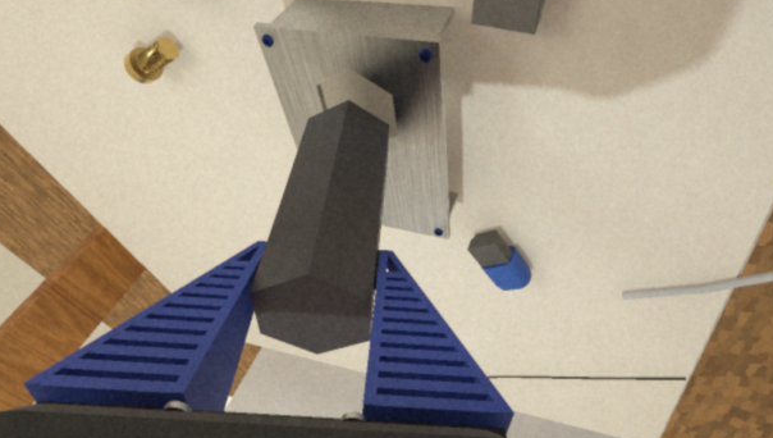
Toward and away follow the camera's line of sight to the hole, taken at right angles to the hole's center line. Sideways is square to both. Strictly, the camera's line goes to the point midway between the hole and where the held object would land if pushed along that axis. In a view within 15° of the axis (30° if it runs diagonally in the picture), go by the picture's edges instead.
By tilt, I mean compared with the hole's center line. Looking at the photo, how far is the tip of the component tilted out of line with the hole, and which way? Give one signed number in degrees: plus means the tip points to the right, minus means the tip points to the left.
-11°
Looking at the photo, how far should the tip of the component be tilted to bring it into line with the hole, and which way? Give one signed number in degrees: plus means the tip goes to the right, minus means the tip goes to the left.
11°
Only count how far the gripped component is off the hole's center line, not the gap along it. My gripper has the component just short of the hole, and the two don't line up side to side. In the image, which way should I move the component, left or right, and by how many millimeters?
Left, 4.5 mm
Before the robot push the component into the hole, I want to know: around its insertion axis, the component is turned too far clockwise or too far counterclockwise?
Too far clockwise
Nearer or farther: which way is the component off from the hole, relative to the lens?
Farther
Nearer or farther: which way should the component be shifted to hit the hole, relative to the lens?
Nearer
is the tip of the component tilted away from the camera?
yes
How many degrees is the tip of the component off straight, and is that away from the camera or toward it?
17°, away from the camera
